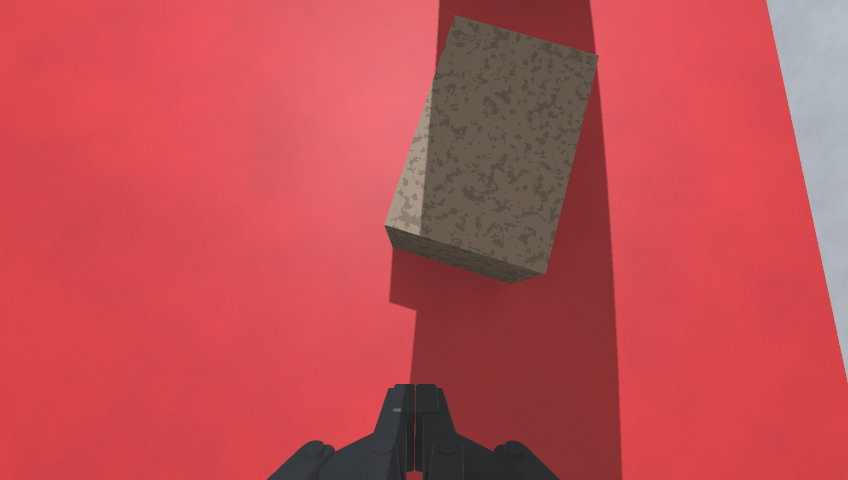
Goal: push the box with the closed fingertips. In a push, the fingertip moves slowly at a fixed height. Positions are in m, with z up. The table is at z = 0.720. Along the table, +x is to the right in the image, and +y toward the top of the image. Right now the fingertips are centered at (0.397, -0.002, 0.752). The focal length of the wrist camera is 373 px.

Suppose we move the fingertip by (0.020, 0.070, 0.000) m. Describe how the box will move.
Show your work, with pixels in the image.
The push goes from (415, 411) to (473, 194).
In the image, it goes mostly up.
The center of mass is at (485, 161). Projected to the push's height, it's at (490, 149).
The push's line passes through the center of mass.
Pushing up, through the center of mass, slides it with almost no turn.
Answer: It slides along with almost no turn.

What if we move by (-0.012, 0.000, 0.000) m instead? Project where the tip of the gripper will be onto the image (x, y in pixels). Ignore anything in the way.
(375, 411)

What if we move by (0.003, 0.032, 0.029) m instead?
(427, 307)
